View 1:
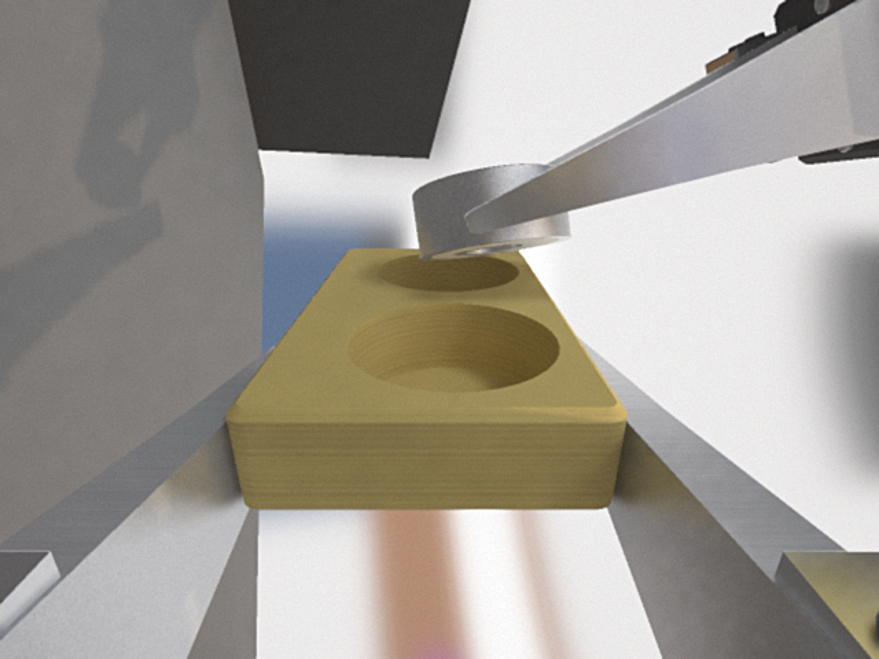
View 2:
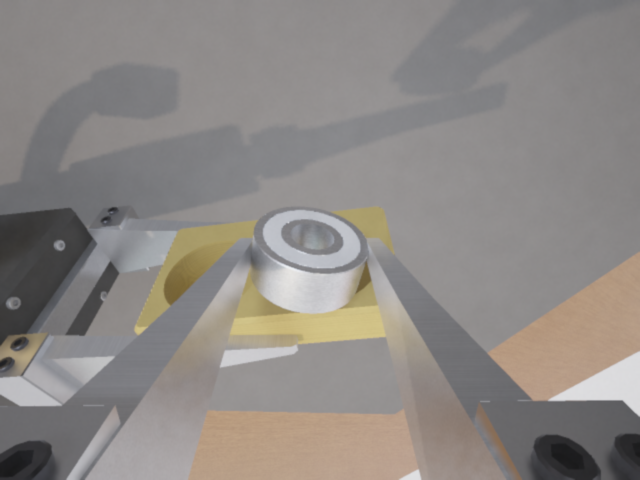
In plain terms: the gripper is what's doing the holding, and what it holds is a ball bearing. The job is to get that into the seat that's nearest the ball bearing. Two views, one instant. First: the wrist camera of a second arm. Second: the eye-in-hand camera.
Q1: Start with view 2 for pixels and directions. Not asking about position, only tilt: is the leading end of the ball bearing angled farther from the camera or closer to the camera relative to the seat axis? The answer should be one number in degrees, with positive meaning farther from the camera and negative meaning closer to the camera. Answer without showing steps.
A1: -5
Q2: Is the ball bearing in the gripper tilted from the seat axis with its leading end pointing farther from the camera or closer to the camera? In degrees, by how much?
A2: Closer, 5°
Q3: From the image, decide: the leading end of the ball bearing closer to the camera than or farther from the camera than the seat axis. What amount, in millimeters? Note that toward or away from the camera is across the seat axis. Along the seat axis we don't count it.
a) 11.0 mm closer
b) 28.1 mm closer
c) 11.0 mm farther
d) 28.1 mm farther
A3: a
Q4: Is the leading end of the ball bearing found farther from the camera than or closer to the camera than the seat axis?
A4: Closer
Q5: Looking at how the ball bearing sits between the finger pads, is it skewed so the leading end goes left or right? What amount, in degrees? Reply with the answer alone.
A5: Left, 10°
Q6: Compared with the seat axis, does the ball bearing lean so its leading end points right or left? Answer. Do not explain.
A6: Left
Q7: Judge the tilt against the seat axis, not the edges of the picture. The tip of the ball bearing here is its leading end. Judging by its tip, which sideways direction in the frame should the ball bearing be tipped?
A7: Right
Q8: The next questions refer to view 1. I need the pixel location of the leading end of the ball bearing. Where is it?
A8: (494, 249)
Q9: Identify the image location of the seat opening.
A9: (448, 269)
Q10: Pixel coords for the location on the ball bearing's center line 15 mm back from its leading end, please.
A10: (487, 193)
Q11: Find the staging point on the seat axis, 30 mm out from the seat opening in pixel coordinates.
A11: (448, 160)
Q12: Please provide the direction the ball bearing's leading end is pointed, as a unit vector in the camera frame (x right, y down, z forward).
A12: [0.13, 0.99, 0.07]
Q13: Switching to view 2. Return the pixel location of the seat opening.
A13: (328, 261)
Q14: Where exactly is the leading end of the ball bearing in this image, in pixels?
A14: (304, 272)
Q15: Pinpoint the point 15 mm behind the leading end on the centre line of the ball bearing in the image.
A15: (311, 240)
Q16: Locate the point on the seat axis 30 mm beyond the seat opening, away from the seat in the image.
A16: (318, 203)
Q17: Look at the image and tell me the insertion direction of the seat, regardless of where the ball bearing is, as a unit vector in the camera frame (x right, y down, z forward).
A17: [0.13, 0.73, 0.67]
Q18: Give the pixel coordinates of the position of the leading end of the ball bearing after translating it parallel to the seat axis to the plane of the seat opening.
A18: (308, 286)
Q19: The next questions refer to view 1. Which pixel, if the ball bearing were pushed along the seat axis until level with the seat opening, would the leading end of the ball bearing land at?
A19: (493, 277)
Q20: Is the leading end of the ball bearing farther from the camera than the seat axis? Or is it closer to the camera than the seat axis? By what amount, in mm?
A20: Closer, 7.5 mm
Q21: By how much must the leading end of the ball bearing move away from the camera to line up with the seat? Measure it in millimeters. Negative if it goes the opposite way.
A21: 7.5
